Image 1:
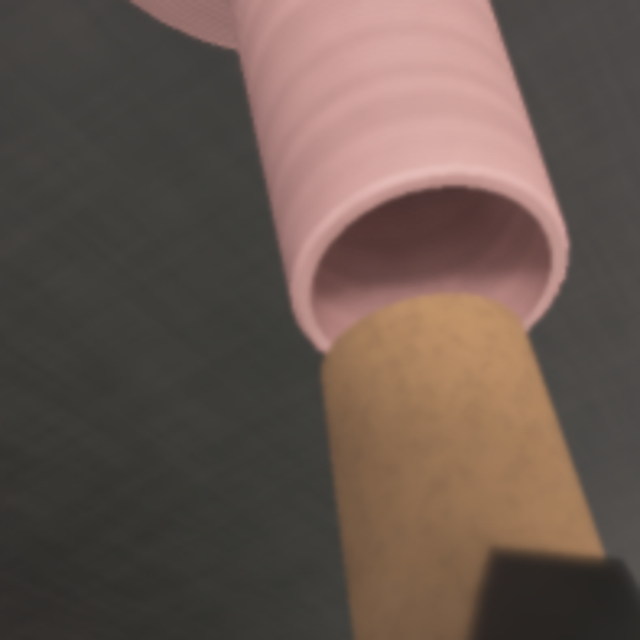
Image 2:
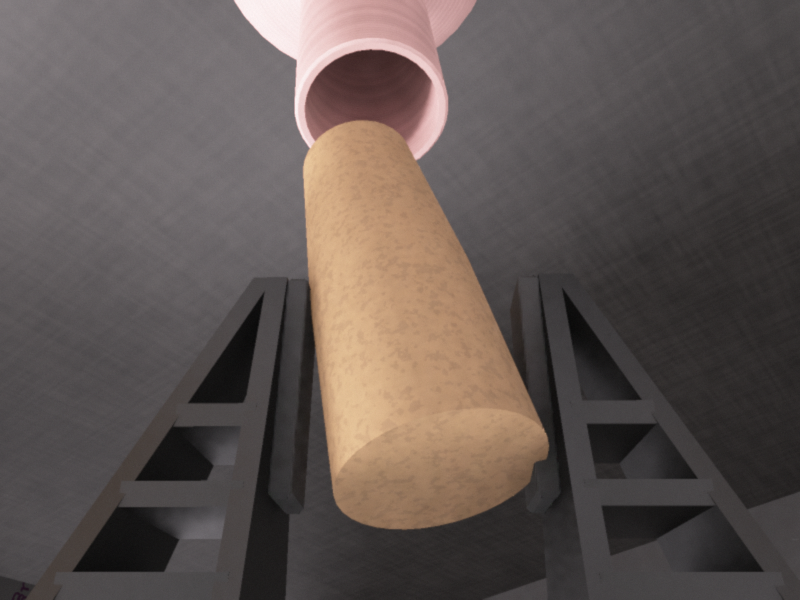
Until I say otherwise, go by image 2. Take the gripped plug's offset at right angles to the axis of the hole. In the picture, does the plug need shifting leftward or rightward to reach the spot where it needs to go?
It needs shifting rightward.
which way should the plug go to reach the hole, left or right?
right
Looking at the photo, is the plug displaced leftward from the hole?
Yes
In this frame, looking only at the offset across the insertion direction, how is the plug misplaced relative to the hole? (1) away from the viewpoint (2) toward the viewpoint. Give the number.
1
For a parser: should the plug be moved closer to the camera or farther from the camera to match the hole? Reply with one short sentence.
It should be moved closer to the camera.
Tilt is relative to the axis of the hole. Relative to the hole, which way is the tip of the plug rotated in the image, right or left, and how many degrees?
Left, 7 degrees
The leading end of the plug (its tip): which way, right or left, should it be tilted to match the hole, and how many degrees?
Right, 7°
